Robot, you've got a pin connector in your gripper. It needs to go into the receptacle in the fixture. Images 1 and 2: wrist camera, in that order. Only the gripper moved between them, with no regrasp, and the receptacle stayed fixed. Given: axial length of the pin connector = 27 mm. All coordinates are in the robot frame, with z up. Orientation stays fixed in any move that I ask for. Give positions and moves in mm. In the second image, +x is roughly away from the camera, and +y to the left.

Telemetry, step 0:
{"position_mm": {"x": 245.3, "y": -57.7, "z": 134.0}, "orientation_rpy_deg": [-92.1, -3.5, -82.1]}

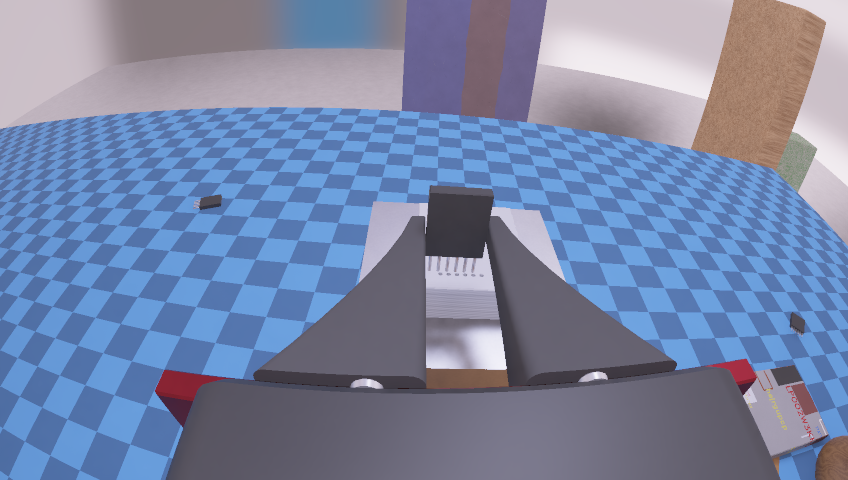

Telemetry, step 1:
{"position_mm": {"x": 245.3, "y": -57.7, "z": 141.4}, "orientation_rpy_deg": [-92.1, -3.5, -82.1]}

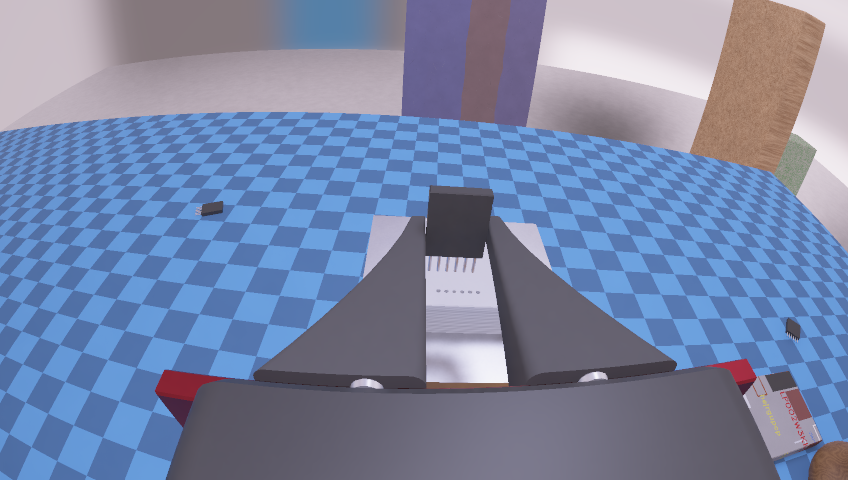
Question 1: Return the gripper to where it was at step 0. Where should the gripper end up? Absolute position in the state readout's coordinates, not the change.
{"x": 245.3, "y": -57.7, "z": 134.0}
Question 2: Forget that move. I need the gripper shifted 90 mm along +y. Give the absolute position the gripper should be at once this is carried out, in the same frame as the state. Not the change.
{"x": 245.3, "y": 32.3, "z": 141.4}
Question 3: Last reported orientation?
[-92.1, -3.5, -82.1]
